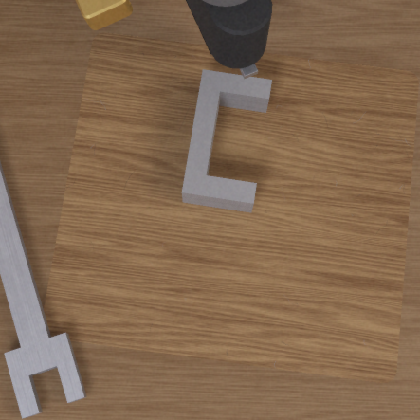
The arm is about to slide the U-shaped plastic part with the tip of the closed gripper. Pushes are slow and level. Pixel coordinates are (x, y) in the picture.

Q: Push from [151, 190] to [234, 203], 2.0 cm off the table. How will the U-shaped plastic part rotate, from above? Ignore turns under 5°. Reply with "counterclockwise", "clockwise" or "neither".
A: counterclockwise
